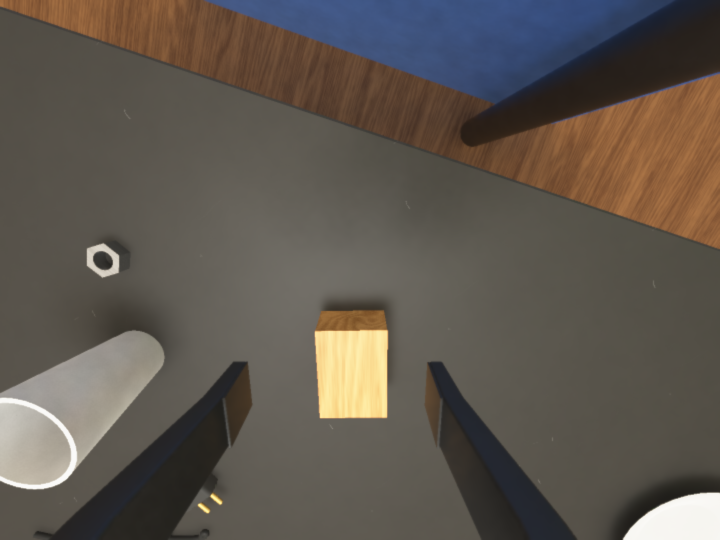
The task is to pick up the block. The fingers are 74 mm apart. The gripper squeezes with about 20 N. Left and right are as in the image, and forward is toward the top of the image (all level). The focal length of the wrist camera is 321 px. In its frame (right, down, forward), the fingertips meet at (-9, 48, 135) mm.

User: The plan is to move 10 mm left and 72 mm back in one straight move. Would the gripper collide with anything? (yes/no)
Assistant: no

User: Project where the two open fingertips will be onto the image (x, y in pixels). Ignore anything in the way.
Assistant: (242, 514) and (396, 514)

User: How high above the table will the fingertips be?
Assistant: 151 mm
